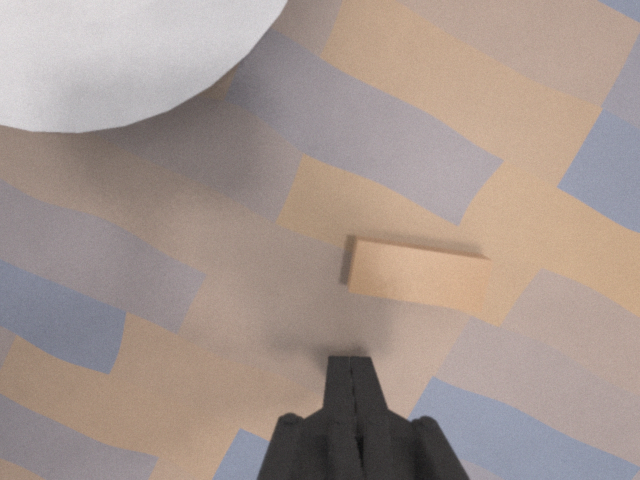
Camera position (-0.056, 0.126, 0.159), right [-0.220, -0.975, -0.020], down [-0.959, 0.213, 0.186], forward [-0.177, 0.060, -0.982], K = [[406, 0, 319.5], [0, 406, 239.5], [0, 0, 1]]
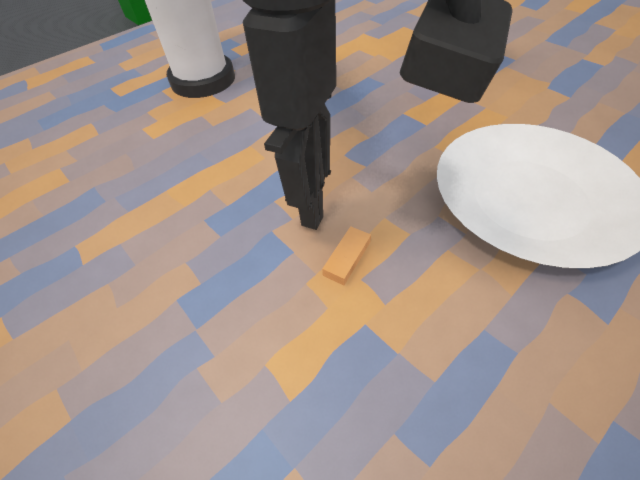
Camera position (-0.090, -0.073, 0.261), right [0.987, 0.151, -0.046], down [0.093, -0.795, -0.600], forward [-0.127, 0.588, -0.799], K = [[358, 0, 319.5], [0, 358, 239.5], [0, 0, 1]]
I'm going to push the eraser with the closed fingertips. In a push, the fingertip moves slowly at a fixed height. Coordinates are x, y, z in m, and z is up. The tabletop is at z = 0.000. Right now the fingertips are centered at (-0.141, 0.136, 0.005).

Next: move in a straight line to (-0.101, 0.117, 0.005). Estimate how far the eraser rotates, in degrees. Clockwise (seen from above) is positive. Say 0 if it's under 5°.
30

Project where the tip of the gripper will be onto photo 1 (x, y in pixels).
(376, 271)

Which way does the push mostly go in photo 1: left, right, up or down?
up

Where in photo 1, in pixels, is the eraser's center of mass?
(417, 272)
